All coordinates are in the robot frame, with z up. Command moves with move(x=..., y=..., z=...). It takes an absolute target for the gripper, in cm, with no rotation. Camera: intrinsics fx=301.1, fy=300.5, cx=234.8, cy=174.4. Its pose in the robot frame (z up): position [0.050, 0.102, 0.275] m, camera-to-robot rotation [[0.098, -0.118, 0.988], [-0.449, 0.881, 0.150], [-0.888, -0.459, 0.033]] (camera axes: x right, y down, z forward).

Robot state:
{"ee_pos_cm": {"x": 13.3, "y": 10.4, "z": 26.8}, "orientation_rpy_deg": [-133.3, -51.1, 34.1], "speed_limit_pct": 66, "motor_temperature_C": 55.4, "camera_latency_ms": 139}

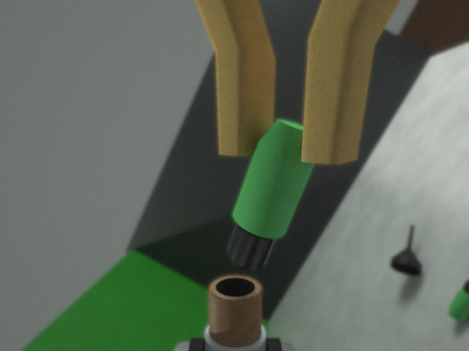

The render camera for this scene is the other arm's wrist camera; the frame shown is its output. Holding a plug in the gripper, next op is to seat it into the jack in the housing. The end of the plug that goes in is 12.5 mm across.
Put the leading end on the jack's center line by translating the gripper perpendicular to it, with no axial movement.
move(x=13.7, y=10.5, z=27.1)
